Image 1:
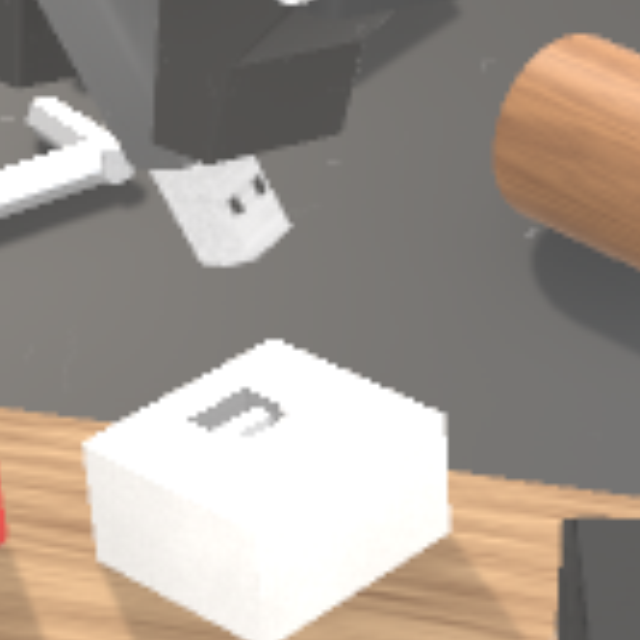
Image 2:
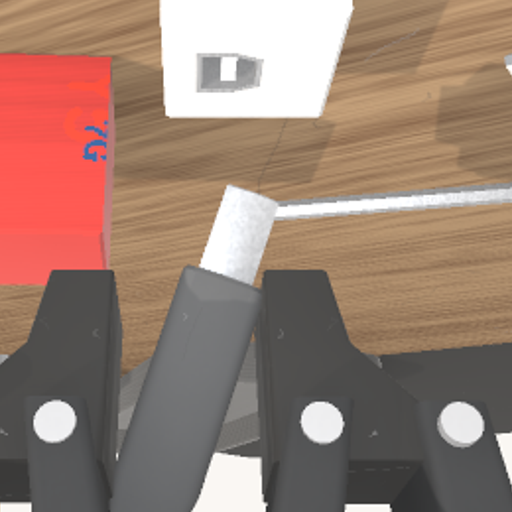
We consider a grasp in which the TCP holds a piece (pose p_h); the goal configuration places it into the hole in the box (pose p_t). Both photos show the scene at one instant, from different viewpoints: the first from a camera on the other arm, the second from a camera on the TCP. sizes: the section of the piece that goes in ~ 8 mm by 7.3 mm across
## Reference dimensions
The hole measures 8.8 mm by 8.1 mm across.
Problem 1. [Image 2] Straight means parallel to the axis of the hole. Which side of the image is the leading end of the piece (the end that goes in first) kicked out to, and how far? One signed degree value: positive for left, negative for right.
-20°

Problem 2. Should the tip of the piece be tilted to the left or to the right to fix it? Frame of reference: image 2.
The tip should be tilted to the left.

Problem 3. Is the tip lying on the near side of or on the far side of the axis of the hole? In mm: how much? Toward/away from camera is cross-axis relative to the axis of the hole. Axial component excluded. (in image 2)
0.6 mm to the near side

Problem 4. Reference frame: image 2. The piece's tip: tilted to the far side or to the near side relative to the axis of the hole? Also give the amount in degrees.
13° to the near side

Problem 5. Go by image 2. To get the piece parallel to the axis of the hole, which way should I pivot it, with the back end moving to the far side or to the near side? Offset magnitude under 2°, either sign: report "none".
Near side
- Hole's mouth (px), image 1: x=241, y=416
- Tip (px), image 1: x=251, y=244
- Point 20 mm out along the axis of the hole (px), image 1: x=226, y=243
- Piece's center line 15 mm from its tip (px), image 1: x=180, y=114
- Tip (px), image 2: x=253, y=197
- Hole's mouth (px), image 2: x=228, y=73
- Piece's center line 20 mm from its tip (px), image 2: x=206, y=337
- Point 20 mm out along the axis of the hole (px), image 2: x=231, y=196
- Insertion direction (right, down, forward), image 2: [0.00, -0.91, 0.41]
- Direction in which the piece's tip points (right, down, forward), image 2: [0.33, -0.93, 0.17]
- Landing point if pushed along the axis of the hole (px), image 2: x=248, y=70
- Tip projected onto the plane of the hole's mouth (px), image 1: x=266, y=422

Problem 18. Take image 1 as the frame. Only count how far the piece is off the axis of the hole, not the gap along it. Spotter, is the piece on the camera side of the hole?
Yes
